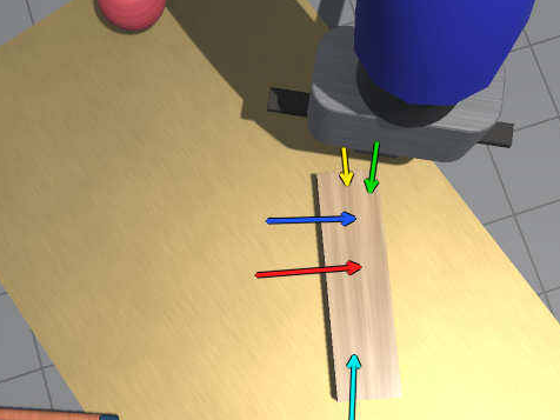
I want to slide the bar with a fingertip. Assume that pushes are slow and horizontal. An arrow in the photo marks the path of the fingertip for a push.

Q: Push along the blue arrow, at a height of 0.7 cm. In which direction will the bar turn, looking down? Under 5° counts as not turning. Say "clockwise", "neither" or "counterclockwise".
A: clockwise
